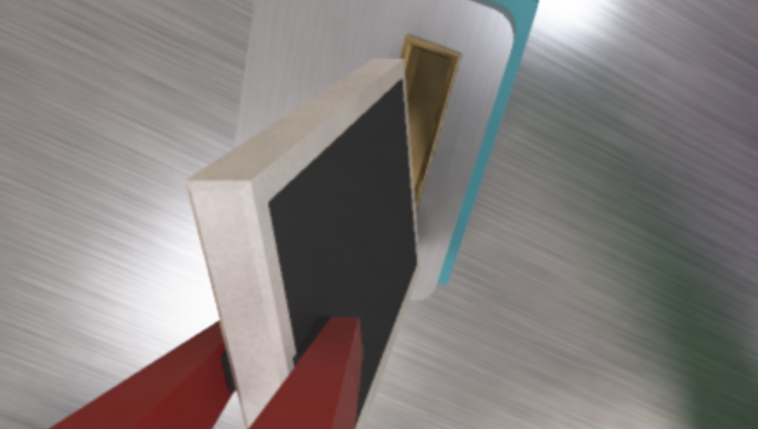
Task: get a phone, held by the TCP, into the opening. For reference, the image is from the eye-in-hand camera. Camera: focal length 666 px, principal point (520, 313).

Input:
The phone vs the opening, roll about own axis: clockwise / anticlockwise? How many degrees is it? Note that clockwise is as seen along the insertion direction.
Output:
Anticlockwise, 19°

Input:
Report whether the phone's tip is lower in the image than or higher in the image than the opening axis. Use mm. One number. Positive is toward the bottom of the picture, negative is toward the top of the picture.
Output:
1.1

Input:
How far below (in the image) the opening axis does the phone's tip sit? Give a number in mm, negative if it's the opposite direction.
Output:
1.1
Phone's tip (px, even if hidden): (399, 171)
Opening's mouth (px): (401, 165)
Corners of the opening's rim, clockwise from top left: (410, 46), (450, 60), (392, 266), (358, 255)
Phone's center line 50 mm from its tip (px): (359, 235)
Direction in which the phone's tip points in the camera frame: [0.02, -0.47, 0.88]
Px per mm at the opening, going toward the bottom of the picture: 3.3
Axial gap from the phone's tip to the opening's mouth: 3.2 mm
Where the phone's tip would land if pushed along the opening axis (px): (401, 168)
